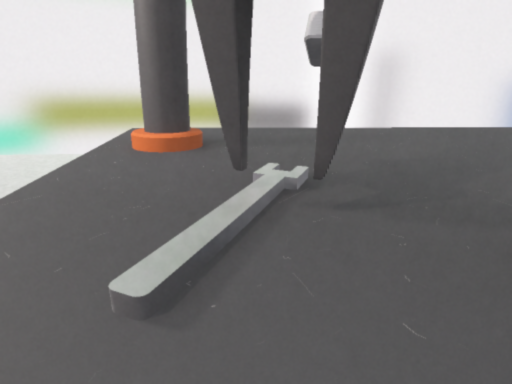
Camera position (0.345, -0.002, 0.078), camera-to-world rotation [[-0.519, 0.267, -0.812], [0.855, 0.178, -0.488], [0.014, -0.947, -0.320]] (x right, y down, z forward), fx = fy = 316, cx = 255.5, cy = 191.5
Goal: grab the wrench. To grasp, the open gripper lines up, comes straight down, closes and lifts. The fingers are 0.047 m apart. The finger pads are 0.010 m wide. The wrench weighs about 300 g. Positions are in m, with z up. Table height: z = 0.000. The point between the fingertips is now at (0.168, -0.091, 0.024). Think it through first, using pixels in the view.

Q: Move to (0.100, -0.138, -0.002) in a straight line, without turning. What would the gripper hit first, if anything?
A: Path of the gripper's tip: (278, 173) to (266, 176)
Height above the table: 0.024 m to -0.002 m
After 0.052 m, a finger hits the wrench at (299, 175).
Answer: The wrench
